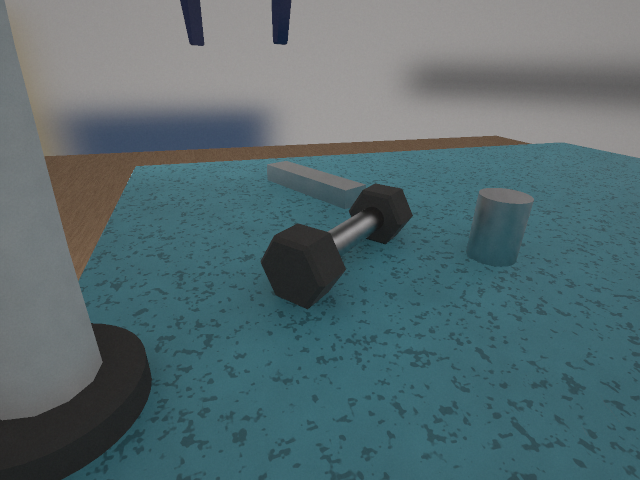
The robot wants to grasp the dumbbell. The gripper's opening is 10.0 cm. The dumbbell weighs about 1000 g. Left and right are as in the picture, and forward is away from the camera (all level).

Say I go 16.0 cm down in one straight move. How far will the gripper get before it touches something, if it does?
All the way
